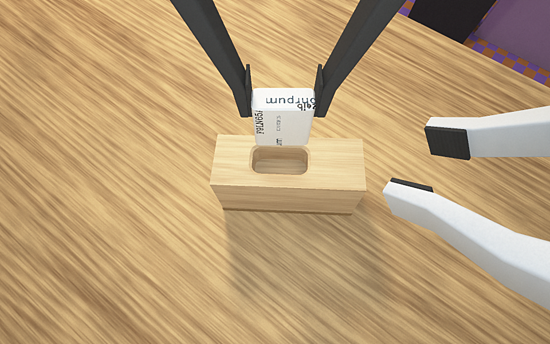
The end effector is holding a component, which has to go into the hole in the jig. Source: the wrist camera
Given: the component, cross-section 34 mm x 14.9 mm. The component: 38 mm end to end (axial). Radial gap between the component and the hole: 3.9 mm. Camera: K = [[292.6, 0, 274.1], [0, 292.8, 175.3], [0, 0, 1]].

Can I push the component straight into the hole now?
No. Turn the component 3 degrees clockwise, as seen from its tail end. Then slide it straight in.

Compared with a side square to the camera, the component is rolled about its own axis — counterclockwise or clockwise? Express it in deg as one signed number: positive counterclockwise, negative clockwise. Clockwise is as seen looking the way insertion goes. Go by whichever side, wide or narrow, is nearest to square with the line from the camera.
3
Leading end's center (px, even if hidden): (281, 136)
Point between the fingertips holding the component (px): (282, 107)
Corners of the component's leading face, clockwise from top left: (257, 127), (306, 127), (306, 144), (256, 144)
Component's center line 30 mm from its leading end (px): (282, 107)
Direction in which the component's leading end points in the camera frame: [0.00, 0.41, 0.91]
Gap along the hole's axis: 31 mm
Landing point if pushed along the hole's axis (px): (282, 158)
